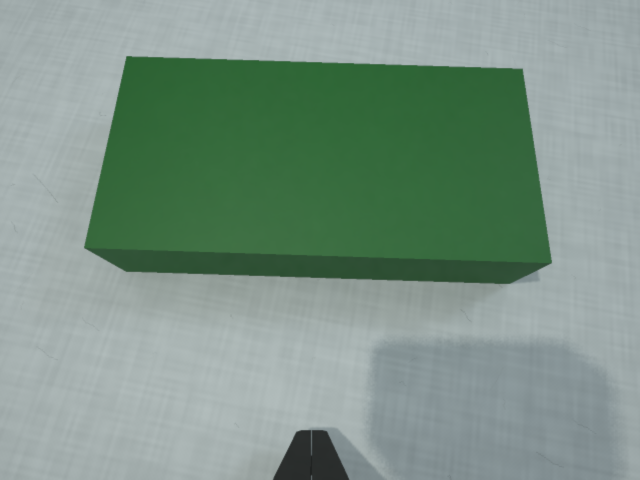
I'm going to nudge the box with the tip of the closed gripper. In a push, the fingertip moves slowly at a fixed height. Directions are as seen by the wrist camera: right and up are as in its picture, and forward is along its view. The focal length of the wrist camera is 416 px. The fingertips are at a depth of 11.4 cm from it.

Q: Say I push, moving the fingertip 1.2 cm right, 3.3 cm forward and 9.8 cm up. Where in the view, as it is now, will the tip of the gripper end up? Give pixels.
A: [346, 117]

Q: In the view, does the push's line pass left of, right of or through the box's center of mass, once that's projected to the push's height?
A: Right of it

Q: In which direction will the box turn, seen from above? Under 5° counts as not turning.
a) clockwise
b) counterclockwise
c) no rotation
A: b
